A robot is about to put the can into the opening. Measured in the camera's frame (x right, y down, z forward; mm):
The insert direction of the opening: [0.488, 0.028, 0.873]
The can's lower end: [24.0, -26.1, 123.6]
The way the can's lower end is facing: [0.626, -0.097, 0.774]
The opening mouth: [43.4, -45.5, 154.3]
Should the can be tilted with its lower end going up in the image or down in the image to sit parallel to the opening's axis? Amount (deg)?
7.0° down
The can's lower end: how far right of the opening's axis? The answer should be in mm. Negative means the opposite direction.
-2.2
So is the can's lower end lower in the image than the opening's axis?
yes
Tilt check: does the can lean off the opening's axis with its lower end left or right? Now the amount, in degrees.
9.8° right
